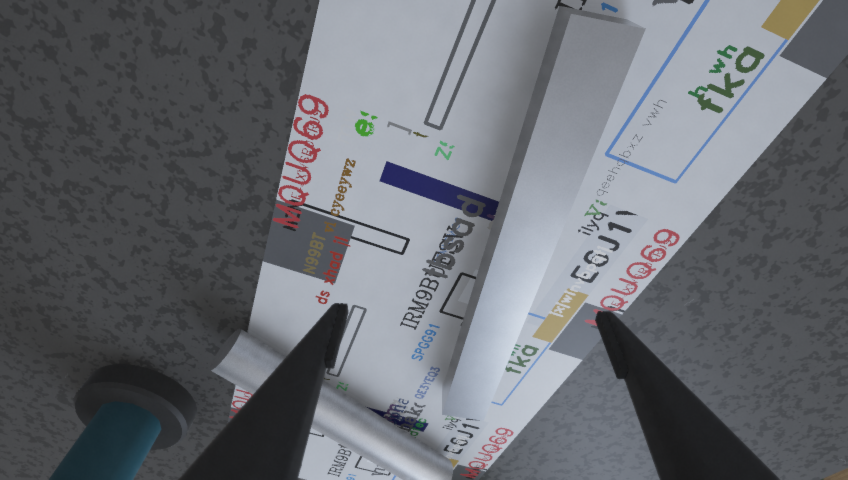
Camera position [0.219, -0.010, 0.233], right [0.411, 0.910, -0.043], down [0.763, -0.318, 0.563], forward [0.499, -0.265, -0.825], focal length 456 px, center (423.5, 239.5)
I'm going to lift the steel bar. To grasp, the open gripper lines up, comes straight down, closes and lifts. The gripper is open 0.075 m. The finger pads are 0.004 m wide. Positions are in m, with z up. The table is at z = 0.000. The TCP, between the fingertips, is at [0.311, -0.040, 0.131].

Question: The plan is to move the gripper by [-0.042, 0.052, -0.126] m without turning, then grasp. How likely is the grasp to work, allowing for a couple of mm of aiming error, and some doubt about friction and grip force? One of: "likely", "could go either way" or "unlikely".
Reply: unlikely

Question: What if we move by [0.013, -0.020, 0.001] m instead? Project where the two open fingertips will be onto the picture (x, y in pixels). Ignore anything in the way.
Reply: [313, 355] and [542, 363]

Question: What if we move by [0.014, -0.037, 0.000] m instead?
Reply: [274, 365] and [493, 373]

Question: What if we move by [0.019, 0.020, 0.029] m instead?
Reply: [429, 409] and [719, 420]

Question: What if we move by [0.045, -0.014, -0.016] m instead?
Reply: [381, 368] and [573, 375]

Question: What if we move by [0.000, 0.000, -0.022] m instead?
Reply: [359, 264] and [578, 270]

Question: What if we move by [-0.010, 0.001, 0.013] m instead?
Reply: [323, 313] and [604, 322]

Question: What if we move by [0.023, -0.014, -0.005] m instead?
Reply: [349, 354] and [566, 362]
